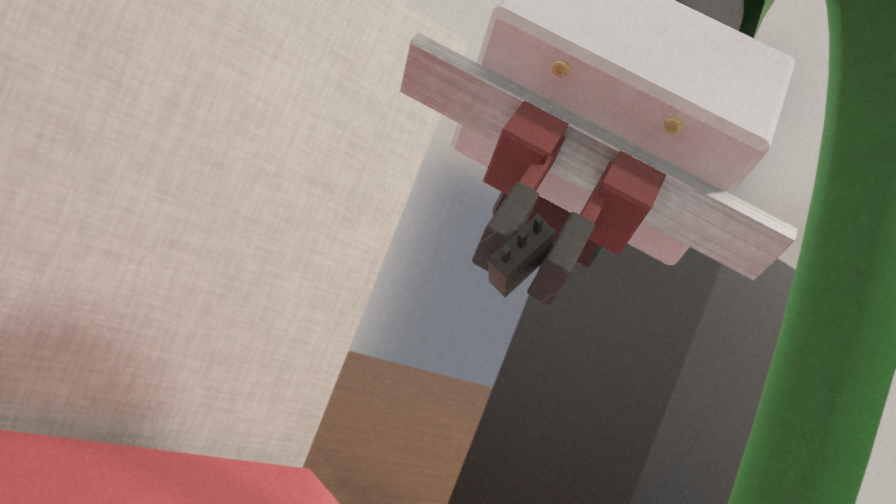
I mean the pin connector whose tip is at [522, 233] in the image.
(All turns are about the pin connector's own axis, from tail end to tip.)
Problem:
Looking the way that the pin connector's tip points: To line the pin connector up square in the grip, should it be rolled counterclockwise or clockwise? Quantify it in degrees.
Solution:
clockwise, 17°
